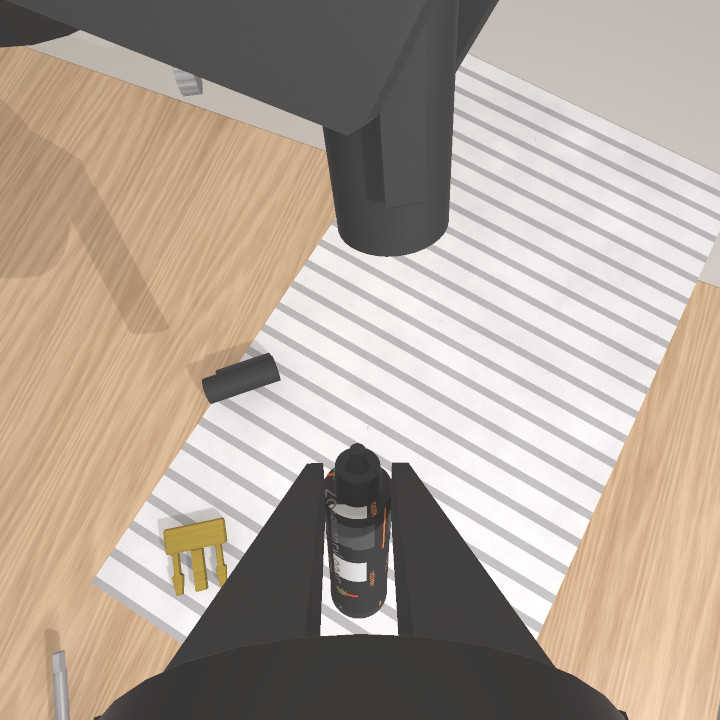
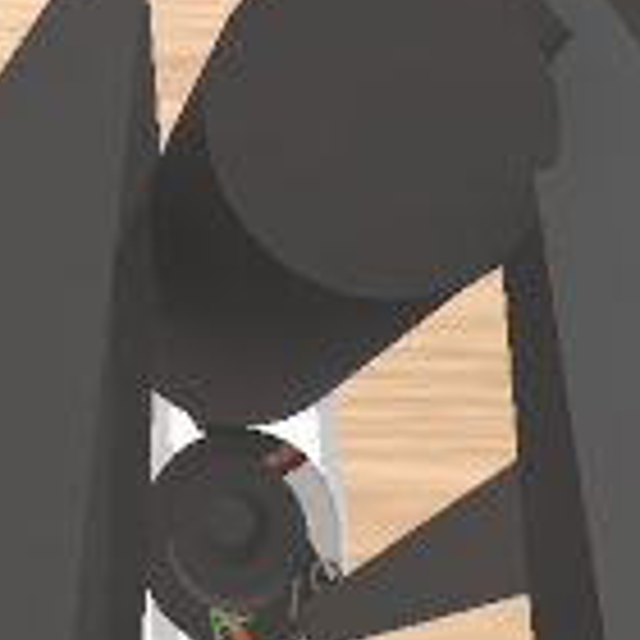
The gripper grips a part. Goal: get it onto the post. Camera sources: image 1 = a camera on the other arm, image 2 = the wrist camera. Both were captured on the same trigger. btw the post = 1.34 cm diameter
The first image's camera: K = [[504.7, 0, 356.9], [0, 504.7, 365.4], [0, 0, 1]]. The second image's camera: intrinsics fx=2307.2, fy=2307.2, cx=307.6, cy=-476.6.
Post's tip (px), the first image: (357, 449)
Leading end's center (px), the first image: (392, 223)
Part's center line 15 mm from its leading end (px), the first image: (387, 130)
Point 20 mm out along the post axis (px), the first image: (356, 392)
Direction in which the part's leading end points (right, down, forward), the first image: [0.10, 0.64, 0.76]
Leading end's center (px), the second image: (242, 286)
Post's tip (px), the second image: (231, 520)
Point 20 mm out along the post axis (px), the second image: (221, 498)
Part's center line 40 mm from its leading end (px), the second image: (352, 150)
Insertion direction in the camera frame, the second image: [0.01, 0.47, 0.88]
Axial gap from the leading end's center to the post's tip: 65 mm
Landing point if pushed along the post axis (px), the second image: (268, 415)
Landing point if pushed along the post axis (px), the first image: (382, 472)
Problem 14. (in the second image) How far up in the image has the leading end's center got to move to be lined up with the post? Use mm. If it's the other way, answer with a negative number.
-9
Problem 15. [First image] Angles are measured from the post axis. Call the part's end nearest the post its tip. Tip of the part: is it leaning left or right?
Right.
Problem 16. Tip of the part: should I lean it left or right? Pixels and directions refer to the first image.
Left.
